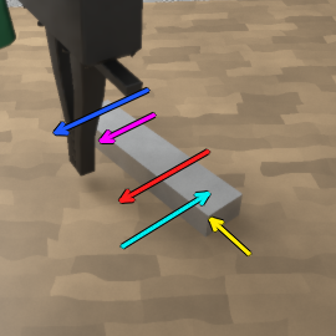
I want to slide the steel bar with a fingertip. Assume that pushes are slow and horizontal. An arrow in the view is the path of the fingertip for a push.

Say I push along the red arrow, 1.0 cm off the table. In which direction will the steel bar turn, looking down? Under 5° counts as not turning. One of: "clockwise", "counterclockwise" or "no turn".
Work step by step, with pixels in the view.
The push goes from (207, 151) to (121, 200).
In the view, it goes mostly left.
The center of mass is at (150, 159).
The push's line passes below the center of mass.
Pushing left, below the center of mass, turns it clockwise.
Answer: clockwise
